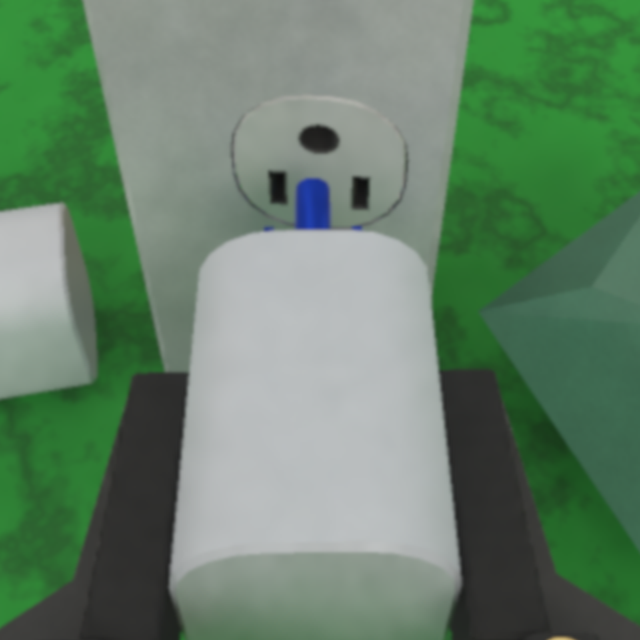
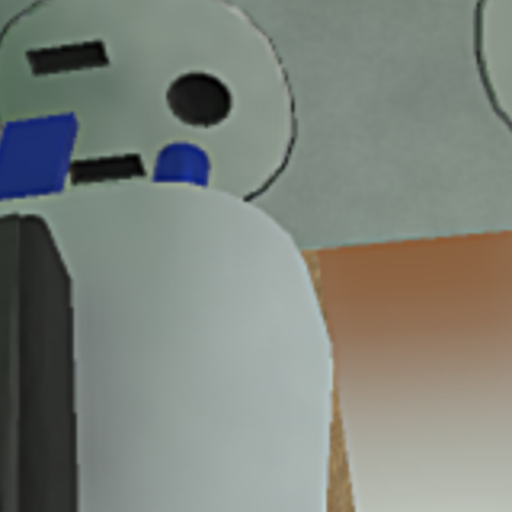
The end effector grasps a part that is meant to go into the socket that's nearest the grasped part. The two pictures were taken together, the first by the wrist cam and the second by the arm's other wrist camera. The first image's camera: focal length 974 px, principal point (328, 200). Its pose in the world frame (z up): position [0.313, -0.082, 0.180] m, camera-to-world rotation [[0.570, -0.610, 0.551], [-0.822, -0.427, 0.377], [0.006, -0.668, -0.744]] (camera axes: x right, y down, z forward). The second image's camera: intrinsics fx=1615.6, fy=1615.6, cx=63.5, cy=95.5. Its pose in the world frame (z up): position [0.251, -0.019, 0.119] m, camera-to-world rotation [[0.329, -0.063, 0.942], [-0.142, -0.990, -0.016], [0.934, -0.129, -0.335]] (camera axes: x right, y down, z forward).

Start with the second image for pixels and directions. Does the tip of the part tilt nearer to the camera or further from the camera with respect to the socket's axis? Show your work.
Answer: If it were straight, the part would be seen about 38° from end-on
It's seen about 42° from end-on
Its tail end leans 42 - 38 = 4° further from the camera, so its tip points nearer to the camera
Answer: Nearer
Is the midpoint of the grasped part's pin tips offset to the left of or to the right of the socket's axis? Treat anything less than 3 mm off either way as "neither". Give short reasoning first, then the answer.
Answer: Tip at (119, 167), socket at (138, 107)
Gap along the axis ≈ 9.6 mm
Pushed straight in, it lands at (139, 107)
Its miss has a component of 0.4 px to the right
Scale that way ≈ 10.77 px/mm
Offset = 0.4 / 10.77 = 0.0 mm
Answer: neither
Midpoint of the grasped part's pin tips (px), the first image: (313, 215)
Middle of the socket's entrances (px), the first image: (319, 167)
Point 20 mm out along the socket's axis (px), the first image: (305, 273)
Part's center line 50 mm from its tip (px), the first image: (315, 558)
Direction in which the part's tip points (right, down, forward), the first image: [-0.02, -0.73, 0.68]
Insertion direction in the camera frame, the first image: [0.09, -0.74, 0.67]
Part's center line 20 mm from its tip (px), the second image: (84, 335)
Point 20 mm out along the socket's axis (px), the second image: (95, 241)
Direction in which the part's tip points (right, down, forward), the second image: [0.16, -0.62, 0.76]
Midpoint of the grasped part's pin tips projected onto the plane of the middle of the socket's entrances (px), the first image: (319, 167)
